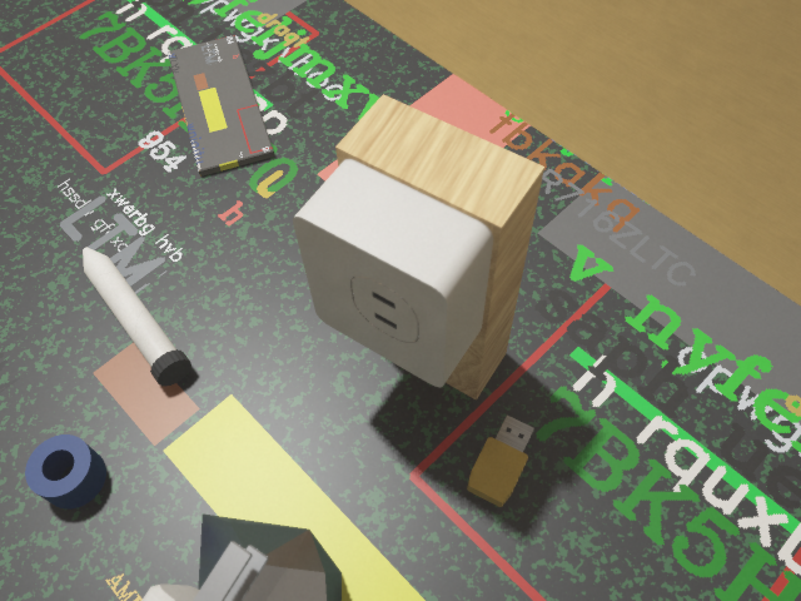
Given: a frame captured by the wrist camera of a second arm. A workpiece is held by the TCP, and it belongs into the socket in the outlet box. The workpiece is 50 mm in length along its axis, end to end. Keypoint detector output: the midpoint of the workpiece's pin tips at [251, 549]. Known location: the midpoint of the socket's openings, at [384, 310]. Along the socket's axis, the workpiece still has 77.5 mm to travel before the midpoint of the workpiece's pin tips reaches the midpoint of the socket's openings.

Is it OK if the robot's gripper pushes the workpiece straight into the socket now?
No. Swing the workpiece's tail end 4° left and 10° closer to the camera, pivoting on its leading end. Shift the workpiece 1.0 cm left and 0.3 cm farther from the camera. Then push it straight in.
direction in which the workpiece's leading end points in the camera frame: [0.52, -0.82, 0.25]
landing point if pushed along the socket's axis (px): [412, 326]
